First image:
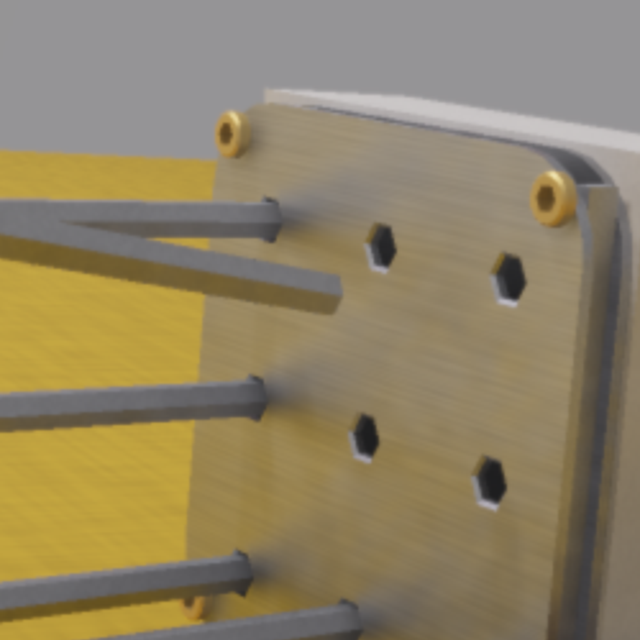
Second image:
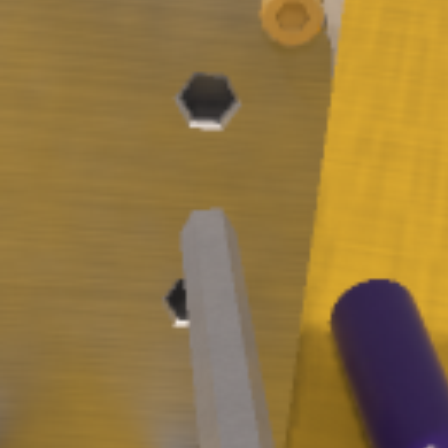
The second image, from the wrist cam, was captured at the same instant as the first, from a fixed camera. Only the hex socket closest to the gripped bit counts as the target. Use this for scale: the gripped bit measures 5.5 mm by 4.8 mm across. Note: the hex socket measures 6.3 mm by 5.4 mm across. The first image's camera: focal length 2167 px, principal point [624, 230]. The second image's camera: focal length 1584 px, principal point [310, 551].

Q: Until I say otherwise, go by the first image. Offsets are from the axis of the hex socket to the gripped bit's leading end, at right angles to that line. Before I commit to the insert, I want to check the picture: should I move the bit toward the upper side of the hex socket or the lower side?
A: Move it toward the upper side in the picture.
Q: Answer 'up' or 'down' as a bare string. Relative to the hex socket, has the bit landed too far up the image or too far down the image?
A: down
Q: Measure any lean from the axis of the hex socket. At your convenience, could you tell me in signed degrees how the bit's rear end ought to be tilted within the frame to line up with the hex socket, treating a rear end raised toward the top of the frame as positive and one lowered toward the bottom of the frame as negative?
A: -9°
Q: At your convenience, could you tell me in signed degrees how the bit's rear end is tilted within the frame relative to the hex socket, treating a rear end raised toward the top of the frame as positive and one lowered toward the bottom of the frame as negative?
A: +9°
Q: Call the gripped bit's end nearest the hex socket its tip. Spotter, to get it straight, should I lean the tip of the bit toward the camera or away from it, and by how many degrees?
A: Toward the camera, 3°
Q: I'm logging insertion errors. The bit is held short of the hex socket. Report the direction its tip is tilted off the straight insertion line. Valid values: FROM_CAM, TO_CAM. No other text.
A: FROM_CAM
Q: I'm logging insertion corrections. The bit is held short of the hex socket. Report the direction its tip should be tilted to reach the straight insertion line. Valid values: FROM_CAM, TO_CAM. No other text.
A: TO_CAM
